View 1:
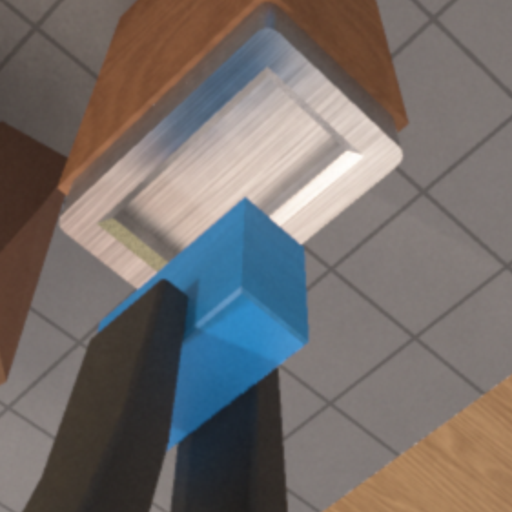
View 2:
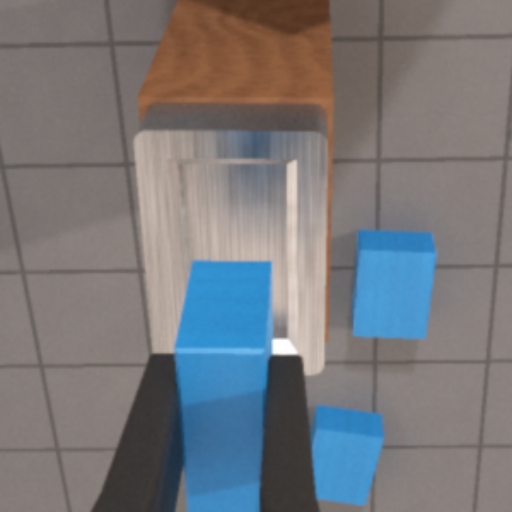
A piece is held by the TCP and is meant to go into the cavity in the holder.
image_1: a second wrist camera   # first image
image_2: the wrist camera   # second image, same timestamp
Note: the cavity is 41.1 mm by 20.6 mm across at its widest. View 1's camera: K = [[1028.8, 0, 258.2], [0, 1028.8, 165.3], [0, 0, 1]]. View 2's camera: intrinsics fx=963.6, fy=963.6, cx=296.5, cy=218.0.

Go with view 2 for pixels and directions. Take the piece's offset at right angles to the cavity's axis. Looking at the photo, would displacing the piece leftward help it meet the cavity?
Yes
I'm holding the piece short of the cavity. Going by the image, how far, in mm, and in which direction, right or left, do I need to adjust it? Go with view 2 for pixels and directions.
2 mm, left
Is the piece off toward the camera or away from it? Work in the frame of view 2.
toward
